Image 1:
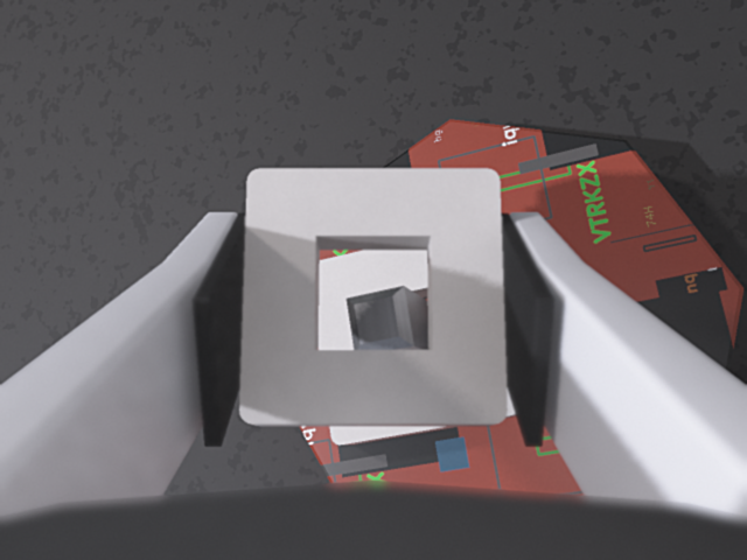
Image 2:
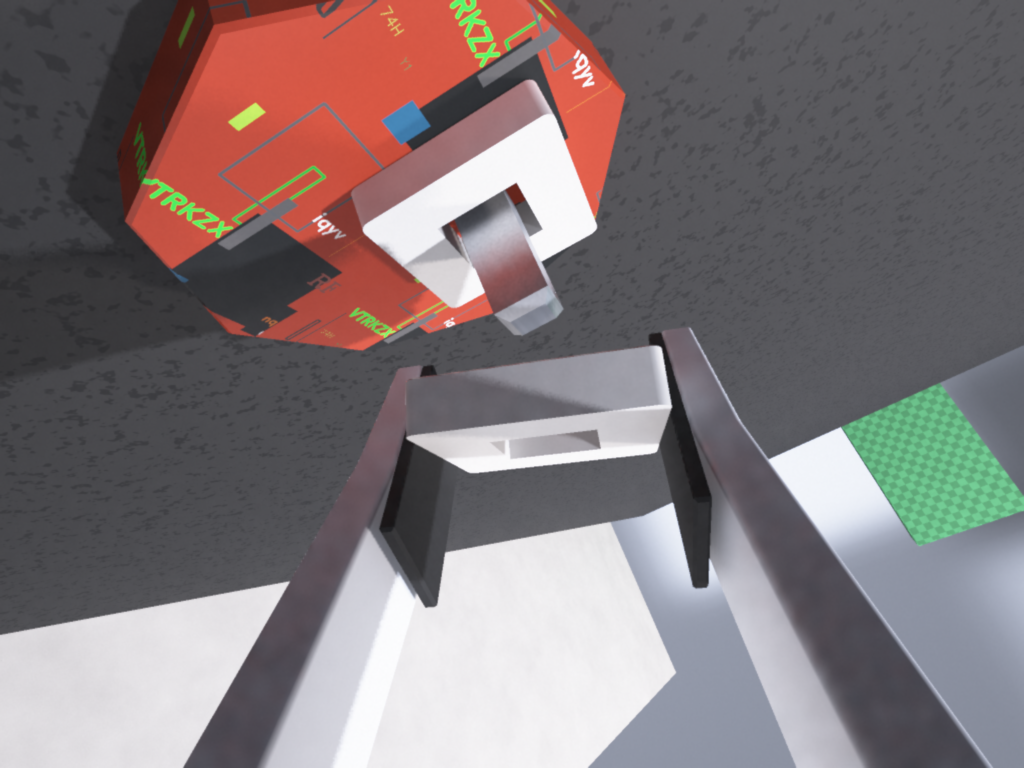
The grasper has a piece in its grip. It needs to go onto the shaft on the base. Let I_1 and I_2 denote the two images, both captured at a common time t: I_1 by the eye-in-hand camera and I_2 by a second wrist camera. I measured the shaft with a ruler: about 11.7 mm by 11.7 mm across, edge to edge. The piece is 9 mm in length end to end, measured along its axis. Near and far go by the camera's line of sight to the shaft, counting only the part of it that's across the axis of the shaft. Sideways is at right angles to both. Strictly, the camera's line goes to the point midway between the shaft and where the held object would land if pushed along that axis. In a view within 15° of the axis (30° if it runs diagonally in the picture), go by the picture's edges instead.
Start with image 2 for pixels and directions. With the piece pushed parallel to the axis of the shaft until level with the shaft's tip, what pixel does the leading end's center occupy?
(515, 329)
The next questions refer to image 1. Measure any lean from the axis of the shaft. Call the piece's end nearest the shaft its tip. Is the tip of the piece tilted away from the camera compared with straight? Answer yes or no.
yes
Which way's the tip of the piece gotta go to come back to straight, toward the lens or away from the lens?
Toward
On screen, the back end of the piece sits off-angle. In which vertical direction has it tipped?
Up
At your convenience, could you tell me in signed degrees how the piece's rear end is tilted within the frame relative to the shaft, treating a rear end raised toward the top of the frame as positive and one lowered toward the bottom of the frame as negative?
+9°
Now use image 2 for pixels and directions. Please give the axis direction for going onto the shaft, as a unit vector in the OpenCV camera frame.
[-0.35, -0.86, 0.37]
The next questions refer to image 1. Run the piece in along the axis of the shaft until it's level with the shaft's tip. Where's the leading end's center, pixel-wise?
(397, 315)
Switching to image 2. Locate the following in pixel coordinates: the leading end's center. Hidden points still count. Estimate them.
(544, 397)
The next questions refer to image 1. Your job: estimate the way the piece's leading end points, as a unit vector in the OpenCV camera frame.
[0.00, 0.21, 0.98]
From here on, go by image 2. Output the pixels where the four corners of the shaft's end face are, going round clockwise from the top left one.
(510, 322), (545, 303), (556, 317), (522, 335)
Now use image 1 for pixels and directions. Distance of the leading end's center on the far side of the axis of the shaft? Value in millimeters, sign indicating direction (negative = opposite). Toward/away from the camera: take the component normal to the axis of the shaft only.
-3.3
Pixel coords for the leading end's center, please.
(373, 303)
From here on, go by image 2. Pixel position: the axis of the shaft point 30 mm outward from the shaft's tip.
(595, 457)
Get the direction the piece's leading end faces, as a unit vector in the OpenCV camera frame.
[-0.08, -0.95, 0.31]
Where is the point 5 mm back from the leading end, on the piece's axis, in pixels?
(547, 422)
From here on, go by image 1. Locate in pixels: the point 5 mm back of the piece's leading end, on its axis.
(373, 297)
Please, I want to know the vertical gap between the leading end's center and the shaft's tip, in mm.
15.4 mm
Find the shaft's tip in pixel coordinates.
(376, 320)
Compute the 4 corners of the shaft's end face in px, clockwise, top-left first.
(353, 304), (392, 296), (399, 336), (360, 344)
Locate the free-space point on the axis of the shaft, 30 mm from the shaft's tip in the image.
(320, 295)
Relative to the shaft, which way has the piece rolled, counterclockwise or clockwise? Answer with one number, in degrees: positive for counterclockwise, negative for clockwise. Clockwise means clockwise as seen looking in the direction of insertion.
-9
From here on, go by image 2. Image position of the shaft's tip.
(533, 319)
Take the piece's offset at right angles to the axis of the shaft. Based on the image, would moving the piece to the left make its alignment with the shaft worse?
Yes
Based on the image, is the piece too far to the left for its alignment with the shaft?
Yes
